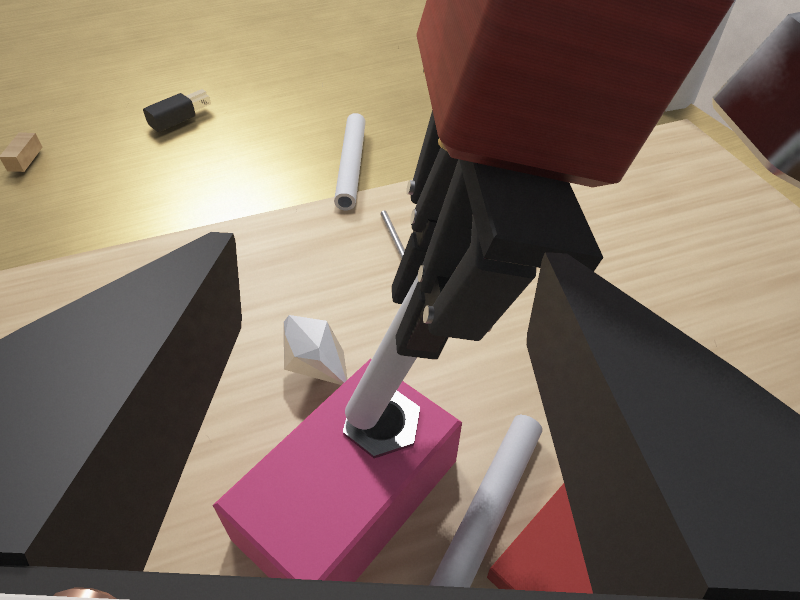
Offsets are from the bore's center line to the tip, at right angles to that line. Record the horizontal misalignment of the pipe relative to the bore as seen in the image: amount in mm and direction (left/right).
7.7 mm left

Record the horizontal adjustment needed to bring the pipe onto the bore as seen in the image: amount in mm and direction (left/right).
7.7 mm right

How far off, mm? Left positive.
7.7 mm

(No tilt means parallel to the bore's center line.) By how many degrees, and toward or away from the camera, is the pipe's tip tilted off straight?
2 degrees, toward the camera.

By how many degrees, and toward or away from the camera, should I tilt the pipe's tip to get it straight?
2 degrees, away from the camera.

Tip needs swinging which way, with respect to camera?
Away from the camera.

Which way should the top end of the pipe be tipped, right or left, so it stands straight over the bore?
It should be tipped left.
